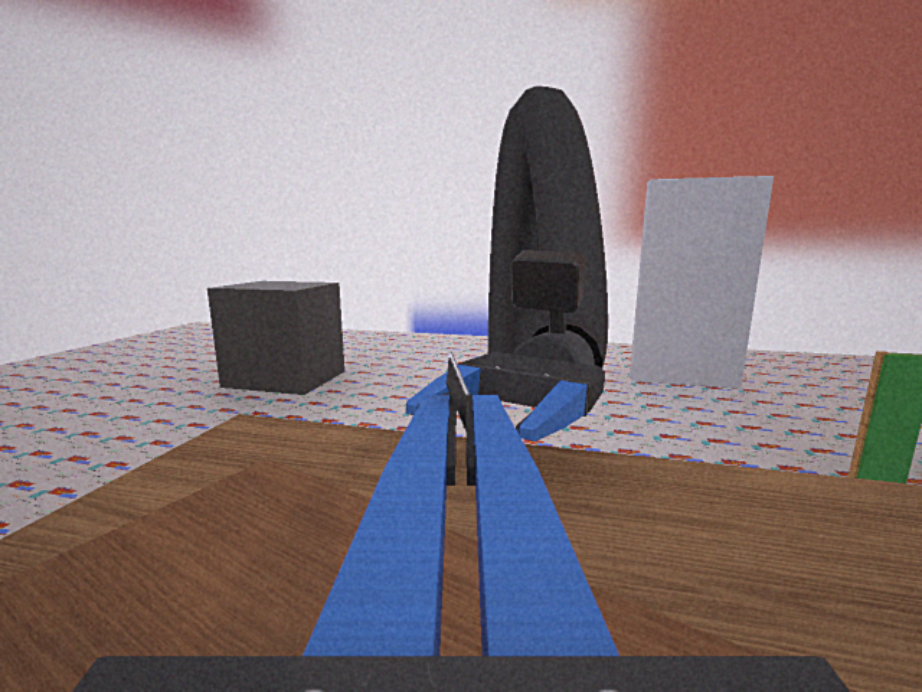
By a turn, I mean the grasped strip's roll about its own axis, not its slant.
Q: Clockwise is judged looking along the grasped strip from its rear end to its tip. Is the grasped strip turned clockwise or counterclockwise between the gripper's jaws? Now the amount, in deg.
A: Counterclockwise, 21°
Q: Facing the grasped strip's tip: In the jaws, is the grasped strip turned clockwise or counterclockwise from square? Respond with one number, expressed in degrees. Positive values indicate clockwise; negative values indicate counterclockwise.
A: 21
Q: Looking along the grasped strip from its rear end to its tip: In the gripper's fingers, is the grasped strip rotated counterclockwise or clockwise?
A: Counterclockwise
